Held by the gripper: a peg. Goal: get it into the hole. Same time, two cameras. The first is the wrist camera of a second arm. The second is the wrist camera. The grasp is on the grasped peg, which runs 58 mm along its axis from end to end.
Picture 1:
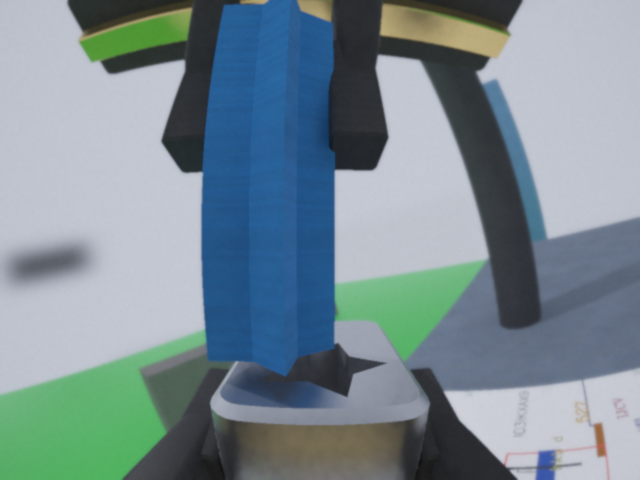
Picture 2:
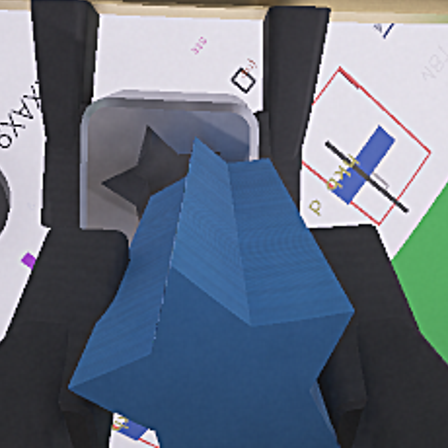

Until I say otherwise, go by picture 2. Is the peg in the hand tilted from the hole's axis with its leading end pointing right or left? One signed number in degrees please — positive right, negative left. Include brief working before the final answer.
Leading end at (216, 196)
50 mm back along its center line: (221, 342)
If it were straight, that would be at (221, 342)
The difference has a component of 0.0 px right
At about 12.68 px/mm, that's 0.0 / 12.68 = 0.0 mm
Its back end leans asin(0.0 / 50) = 0° that way
Answer: 0
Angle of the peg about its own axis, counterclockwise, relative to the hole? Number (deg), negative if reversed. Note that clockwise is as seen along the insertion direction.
3
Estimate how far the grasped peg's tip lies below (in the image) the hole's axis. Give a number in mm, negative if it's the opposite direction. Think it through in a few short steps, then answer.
Leading end at (216, 196), hole at (165, 187)
Gap along the axis ≈ 2.6 mm
Pushed straight in, it lands at (216, 192)
Its miss has a component of 4.7 px toward the bottom of the picture
Scale that way ≈ 5.76 px/mm
Offset = 4.7 / 5.76 = 0.8 mm
Answer: 0.8
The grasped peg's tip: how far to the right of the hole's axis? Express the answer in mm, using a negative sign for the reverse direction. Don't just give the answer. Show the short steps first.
Leading end at (216, 196), hole at (165, 187)
Gap along the axis ≈ 2.6 mm
Pushed straight in, it lands at (216, 192)
Its miss has a component of 50.3 px right
Scale that way ≈ 6.05 px/mm
Offset = 50.3 / 6.05 = 8.3 mm
Answer: 8.3
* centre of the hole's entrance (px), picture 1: (320, 365)
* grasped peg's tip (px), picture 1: (269, 348)
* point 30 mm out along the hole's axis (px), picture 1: (320, 175)
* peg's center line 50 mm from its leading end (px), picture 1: (273, 54)
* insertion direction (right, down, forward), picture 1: [0.00, 1.00, 0.02]
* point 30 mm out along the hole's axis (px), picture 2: (146, 244)
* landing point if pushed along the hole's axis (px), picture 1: (270, 362)
